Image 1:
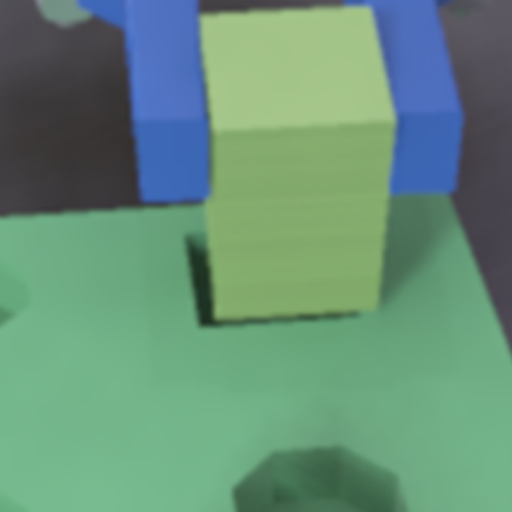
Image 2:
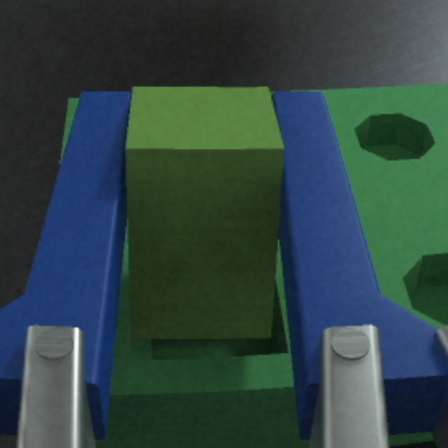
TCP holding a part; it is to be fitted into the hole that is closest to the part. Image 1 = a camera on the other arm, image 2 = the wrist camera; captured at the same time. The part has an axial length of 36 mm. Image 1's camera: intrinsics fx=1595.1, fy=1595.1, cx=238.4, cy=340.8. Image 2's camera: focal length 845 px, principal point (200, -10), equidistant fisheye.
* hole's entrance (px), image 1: (269, 273)
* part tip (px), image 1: (288, 256)
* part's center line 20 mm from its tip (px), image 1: (291, 157)
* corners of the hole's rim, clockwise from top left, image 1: (183, 233), (334, 223), (360, 316), (198, 328)
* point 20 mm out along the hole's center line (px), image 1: (271, 160)
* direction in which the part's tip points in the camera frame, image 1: [0.00, 0.65, 0.76]
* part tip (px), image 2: (199, 297)
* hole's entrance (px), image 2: (215, 307)
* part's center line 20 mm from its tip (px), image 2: (201, 202)
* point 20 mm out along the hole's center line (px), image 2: (216, 227)
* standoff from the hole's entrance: 3 mm
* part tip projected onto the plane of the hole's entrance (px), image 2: (199, 308)
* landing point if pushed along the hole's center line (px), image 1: (287, 272)
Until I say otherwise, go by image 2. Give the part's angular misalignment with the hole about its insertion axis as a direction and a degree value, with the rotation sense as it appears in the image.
clockwise 1.8 deg
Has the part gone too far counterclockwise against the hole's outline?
No
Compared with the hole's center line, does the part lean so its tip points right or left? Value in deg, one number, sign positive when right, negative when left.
-0.8
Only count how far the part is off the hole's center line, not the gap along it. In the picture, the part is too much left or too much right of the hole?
Too much left
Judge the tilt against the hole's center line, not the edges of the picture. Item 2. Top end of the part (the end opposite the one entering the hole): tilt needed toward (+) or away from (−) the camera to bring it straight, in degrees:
10.3°
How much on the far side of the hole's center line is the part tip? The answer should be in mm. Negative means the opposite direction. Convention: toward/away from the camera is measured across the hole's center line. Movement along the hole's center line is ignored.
0
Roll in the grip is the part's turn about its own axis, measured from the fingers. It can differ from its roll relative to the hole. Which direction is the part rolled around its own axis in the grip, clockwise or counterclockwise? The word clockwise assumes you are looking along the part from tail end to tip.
counterclockwise
